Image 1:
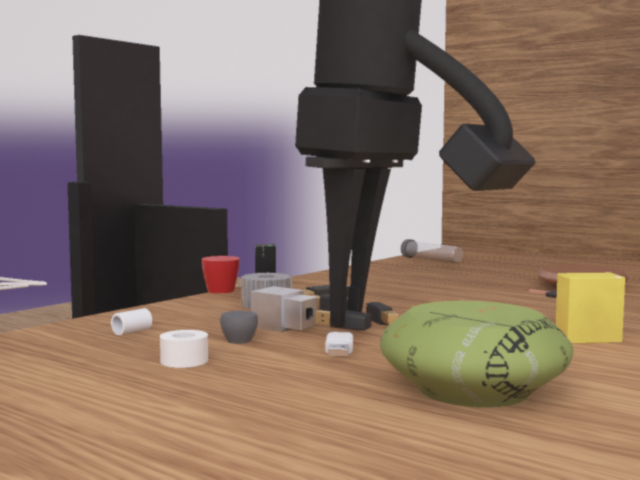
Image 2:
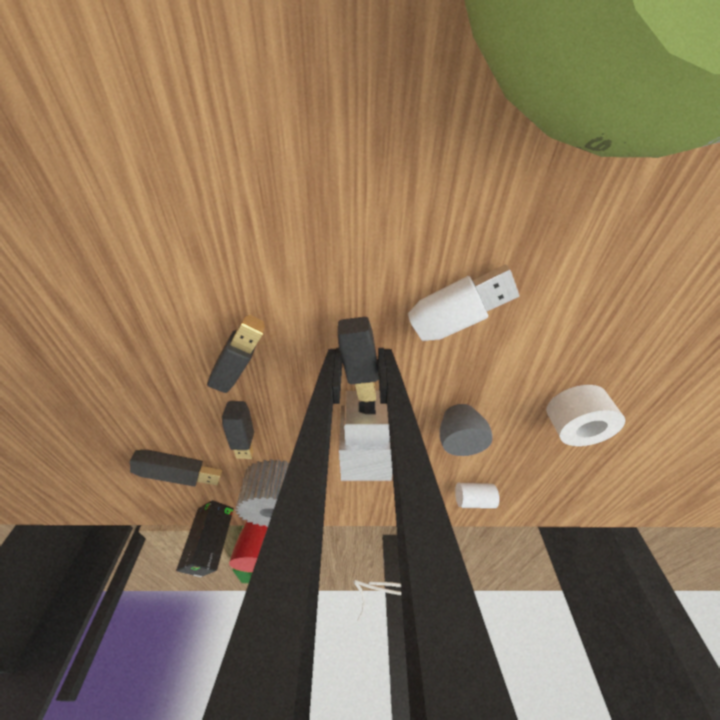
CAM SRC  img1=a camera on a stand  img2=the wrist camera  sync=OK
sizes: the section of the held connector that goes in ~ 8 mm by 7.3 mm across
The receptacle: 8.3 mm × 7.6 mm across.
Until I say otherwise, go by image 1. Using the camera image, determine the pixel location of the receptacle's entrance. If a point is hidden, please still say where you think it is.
(309, 313)

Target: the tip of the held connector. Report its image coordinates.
(317, 316)

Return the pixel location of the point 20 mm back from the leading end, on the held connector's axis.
(344, 319)

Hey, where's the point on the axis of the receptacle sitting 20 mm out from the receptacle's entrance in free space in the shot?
(333, 317)

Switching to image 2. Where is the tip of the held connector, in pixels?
(367, 394)

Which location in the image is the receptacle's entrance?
(366, 406)

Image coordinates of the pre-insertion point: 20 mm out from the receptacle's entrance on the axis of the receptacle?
(367, 374)

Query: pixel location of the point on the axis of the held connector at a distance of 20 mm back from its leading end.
(360, 360)

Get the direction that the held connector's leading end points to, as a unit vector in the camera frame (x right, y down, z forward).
[0.15, 0.73, 0.66]

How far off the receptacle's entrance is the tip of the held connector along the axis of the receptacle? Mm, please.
6.8 mm

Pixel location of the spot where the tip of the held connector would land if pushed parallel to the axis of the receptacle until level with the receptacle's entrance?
(367, 404)

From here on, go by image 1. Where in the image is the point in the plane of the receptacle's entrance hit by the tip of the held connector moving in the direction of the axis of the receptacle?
(309, 315)

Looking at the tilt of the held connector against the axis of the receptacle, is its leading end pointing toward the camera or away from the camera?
toward

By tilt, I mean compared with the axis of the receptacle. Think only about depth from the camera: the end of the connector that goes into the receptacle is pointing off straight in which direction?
Toward the camera

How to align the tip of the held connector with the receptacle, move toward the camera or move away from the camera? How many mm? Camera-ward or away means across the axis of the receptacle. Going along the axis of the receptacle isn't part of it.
toward, 0.2 mm

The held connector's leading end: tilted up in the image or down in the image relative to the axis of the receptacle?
down
